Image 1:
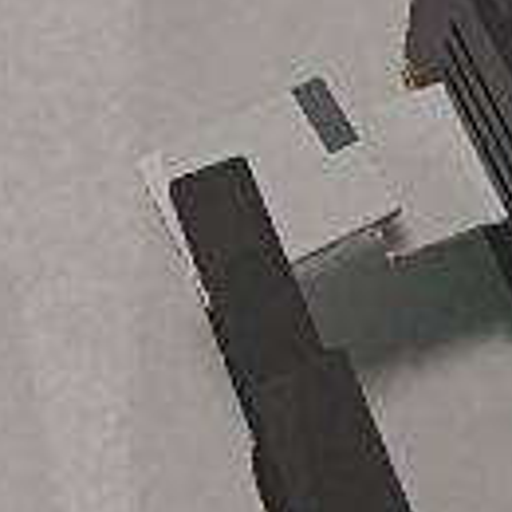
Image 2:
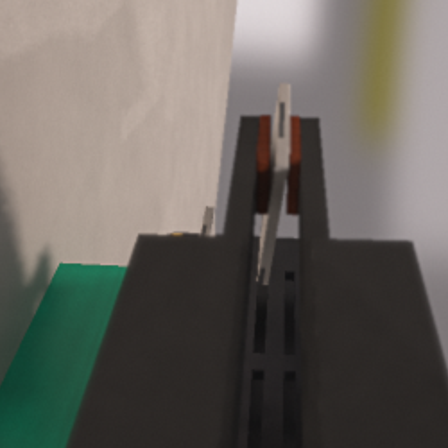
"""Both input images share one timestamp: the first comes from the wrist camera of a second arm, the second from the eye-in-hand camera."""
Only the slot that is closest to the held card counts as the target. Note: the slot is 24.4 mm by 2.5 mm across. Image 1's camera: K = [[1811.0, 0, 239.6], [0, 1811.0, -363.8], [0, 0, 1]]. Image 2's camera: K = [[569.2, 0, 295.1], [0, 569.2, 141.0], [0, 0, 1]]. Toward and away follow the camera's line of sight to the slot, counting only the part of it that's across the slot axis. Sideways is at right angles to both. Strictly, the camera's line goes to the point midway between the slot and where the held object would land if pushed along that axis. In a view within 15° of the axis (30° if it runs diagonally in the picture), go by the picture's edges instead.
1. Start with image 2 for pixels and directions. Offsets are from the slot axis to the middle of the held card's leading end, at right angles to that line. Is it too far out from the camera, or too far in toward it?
Too far out from the camera, 2 mm.
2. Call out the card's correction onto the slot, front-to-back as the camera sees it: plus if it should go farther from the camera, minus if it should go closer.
-2 mm
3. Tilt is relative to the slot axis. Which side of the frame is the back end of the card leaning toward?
Right
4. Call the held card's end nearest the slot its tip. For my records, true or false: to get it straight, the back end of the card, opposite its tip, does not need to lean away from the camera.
False
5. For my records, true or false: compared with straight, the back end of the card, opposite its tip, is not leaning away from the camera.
True
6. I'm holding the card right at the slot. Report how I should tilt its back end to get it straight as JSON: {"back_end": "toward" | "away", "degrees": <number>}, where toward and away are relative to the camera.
{"back_end": "away", "degrees": 8}
